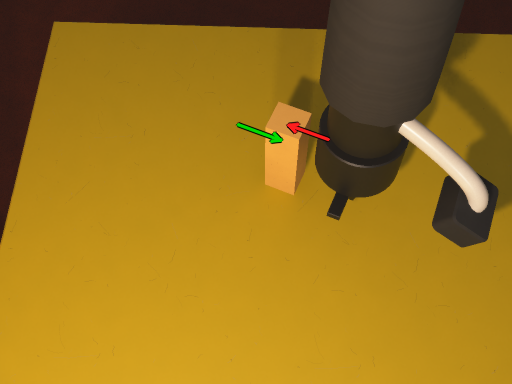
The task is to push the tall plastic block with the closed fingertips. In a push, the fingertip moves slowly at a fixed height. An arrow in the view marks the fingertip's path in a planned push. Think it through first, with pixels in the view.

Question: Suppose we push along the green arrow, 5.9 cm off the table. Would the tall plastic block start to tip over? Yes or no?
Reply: Center of mass: (286, 151)
Path: (238, 124) to (280, 140)
The push is 5.9 cm up, and the edge of the base is 1.4 cm past the center of mass.
Tipping takes table friction over about 0.2, and most tables have more.
Answer: Yes
